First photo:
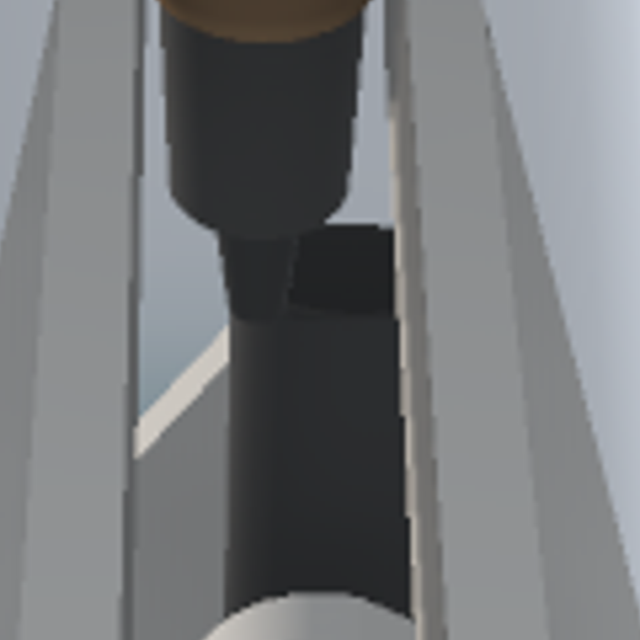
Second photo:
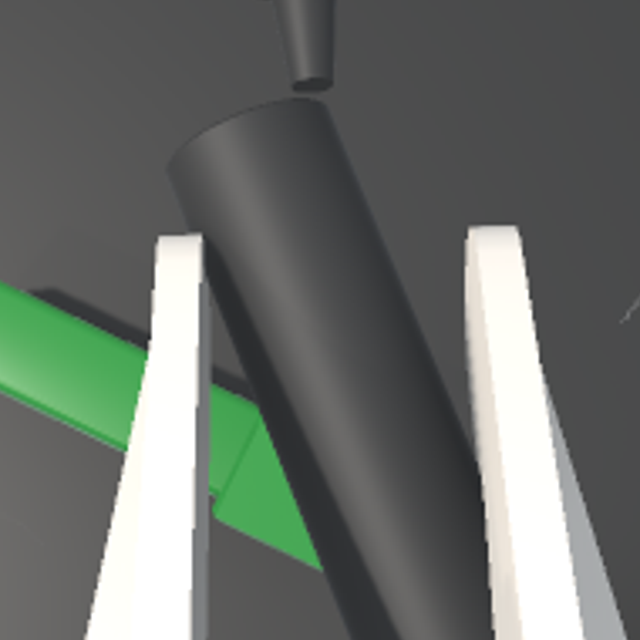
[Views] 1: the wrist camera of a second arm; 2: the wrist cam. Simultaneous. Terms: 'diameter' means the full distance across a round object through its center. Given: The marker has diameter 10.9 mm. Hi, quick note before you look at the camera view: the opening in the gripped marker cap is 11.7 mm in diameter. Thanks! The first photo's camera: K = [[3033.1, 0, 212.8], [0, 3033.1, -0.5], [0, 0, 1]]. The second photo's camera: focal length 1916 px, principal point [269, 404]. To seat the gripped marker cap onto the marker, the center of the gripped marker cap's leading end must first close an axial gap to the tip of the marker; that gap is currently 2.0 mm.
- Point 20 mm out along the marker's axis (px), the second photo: [336, 341]
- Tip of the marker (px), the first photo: [256, 303]
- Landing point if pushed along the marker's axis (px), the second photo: [244, 116]
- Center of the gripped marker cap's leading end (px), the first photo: [351, 269]
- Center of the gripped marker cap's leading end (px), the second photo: [246, 139]
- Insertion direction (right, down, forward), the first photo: [0.01, -0.81, -0.59]
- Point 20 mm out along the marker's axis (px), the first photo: [251, 553]
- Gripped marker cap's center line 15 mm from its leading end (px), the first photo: [343, 499]
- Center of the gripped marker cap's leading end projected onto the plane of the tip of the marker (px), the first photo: [352, 243]
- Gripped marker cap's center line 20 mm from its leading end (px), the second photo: [340, 371]

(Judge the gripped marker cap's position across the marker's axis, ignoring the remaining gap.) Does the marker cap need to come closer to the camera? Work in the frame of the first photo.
Yes.

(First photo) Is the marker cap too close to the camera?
No.
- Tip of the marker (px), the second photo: [312, 85]

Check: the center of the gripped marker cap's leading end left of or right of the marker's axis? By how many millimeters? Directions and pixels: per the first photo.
5 mm right

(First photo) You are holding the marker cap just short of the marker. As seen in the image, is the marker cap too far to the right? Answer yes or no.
Yes
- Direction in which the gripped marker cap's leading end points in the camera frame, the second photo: [-0.36, -0.91, 0.19]

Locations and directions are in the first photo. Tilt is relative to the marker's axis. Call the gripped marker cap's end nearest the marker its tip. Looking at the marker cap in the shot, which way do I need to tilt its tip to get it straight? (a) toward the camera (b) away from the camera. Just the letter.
a

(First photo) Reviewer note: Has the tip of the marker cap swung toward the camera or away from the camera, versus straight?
The tip has swung 16° away from the camera.
